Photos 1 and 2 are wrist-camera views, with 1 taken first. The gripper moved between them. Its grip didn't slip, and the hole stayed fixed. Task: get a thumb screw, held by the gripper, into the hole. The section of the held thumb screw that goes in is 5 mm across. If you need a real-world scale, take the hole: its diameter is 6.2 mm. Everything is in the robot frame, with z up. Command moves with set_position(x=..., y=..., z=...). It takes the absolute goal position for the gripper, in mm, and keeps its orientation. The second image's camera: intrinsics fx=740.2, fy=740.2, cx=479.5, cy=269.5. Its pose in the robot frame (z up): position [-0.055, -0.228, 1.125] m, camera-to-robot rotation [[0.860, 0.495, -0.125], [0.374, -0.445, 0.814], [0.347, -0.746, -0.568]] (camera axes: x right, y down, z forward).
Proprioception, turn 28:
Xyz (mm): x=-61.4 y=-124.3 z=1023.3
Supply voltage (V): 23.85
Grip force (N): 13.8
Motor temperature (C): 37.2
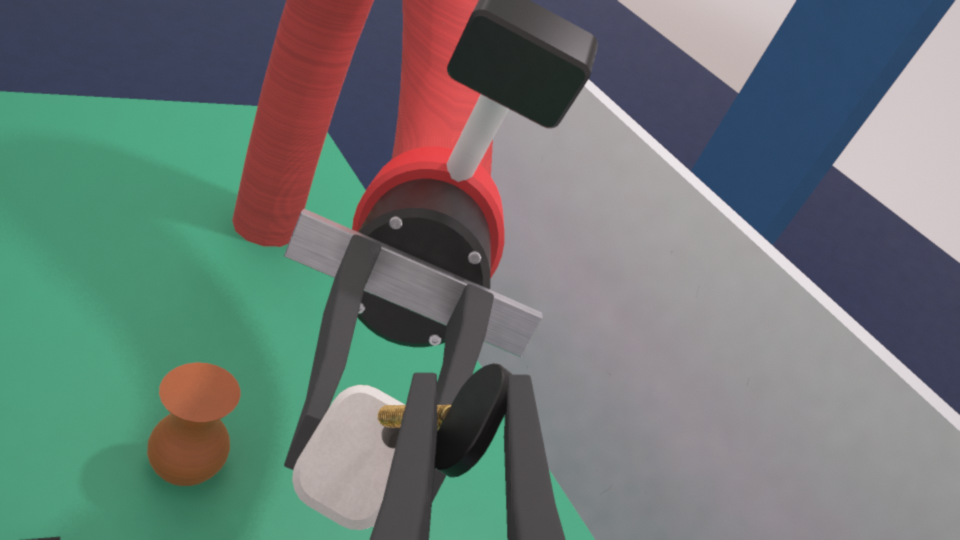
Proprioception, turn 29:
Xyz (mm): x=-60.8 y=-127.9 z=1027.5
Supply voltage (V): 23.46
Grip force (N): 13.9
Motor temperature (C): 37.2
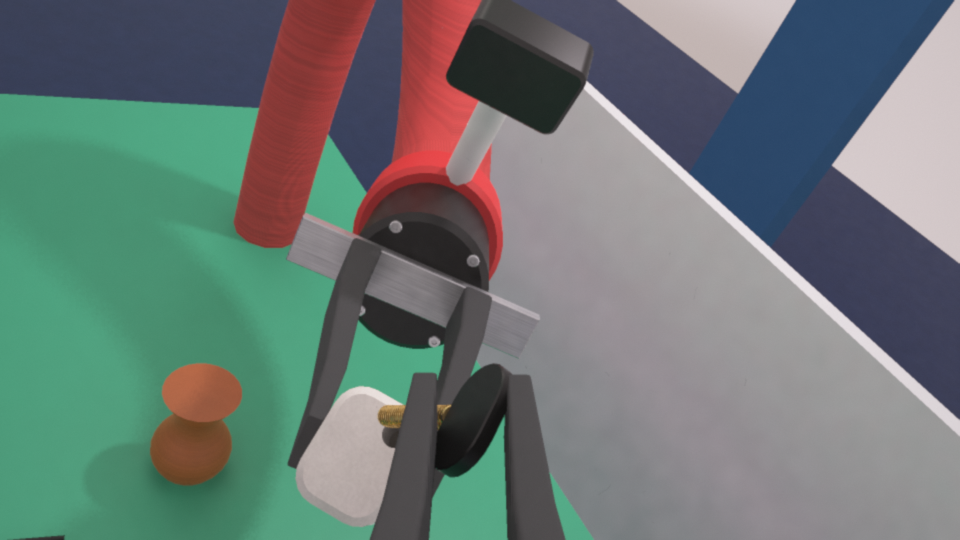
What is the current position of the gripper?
x=-60.8 y=-127.9 z=1027.5
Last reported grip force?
13.9 N
